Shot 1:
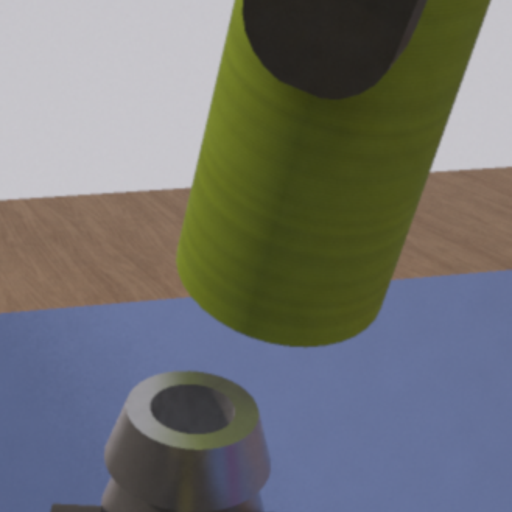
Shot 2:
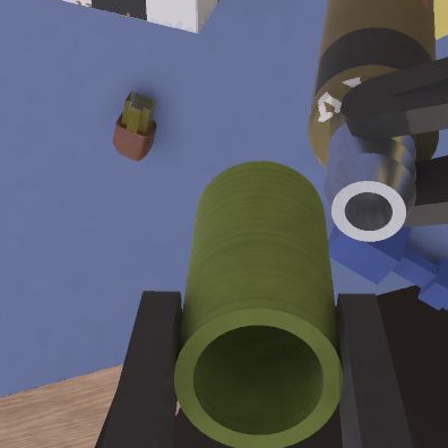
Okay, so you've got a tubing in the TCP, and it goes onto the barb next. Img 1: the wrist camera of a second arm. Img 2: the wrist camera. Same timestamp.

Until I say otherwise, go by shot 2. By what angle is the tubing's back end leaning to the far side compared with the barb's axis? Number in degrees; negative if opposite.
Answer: -10

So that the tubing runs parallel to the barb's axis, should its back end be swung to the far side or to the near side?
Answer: far side

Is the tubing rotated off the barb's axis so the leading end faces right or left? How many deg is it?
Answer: 6 degrees left

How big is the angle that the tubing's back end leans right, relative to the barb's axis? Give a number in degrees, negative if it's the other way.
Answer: +6

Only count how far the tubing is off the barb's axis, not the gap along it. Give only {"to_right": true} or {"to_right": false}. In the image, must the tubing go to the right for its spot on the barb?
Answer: {"to_right": true}

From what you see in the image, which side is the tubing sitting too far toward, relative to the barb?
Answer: The left

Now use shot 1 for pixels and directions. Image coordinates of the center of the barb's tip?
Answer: (192, 408)

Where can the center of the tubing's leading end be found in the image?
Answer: (279, 276)

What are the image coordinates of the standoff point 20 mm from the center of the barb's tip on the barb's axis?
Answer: (215, 167)

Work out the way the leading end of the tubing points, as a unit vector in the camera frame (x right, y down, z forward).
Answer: [-0.18, 0.75, 0.64]

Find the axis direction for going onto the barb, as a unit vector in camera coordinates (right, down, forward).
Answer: [-0.08, 0.86, 0.51]

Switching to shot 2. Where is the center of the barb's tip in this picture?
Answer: (368, 211)

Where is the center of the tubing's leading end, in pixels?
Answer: (260, 219)

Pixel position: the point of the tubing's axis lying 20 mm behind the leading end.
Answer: (259, 299)

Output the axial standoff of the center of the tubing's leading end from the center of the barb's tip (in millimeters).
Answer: 4.6

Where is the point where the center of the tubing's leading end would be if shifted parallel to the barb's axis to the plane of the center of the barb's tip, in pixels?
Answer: (264, 198)

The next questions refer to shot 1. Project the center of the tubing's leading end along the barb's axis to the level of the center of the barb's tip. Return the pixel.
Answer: (273, 324)
